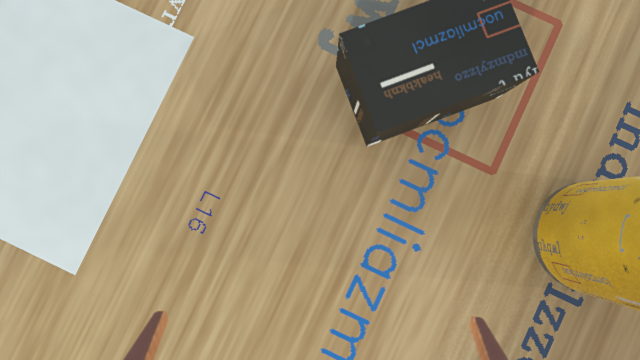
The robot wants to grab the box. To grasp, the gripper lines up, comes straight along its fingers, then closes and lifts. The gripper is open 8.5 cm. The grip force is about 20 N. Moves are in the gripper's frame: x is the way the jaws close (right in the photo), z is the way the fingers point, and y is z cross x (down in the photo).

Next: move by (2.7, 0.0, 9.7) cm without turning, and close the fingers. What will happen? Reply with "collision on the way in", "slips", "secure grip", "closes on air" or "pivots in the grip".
closes on air

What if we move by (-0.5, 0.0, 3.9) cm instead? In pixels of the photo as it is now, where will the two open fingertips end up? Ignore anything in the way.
(185, 230) and (426, 234)

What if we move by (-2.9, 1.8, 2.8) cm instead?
(116, 288) and (357, 292)

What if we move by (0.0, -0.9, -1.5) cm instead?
(142, 339) and (494, 346)

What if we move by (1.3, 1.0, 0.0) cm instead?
(217, 339) and (508, 344)
